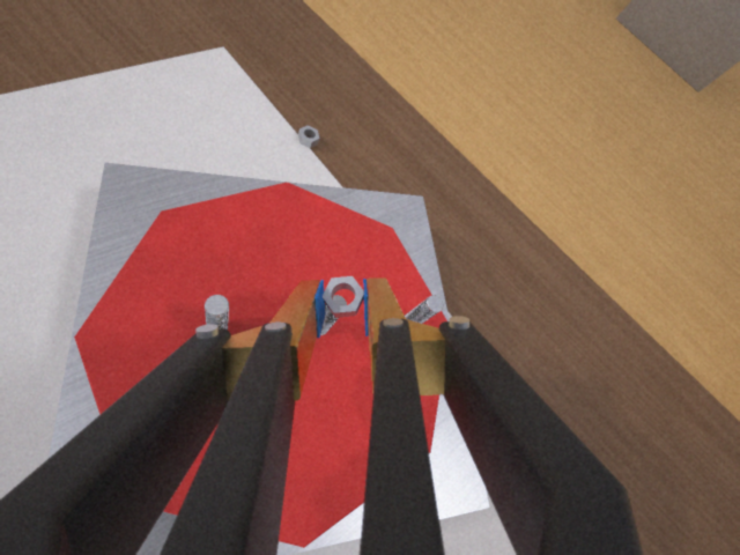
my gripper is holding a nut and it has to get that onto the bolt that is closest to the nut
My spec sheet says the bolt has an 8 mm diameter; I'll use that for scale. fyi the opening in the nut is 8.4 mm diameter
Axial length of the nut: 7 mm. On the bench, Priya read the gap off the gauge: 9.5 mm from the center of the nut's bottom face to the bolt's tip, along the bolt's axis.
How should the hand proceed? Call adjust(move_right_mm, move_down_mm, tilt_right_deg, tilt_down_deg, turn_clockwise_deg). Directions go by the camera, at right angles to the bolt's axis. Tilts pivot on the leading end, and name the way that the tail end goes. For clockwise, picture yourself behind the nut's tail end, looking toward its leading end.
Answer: adjust(0.0, -1.8, 18, -4, 0)
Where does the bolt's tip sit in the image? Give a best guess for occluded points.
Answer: [337, 304]
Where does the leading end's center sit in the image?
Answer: [344, 300]
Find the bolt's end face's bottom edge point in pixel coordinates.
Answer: [337, 313]
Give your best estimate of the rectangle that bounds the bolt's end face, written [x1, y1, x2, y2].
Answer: [328, 294, 347, 313]
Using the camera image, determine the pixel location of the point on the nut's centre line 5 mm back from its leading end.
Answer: [343, 295]
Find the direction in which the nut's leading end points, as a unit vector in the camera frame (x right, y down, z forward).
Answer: [-0.02, 0.37, 0.93]
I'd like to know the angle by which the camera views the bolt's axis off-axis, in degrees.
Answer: 25°
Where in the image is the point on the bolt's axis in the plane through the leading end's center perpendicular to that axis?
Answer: [344, 295]
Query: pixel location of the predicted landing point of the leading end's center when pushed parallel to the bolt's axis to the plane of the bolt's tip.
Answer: [337, 308]
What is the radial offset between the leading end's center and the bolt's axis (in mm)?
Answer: 1.8 mm
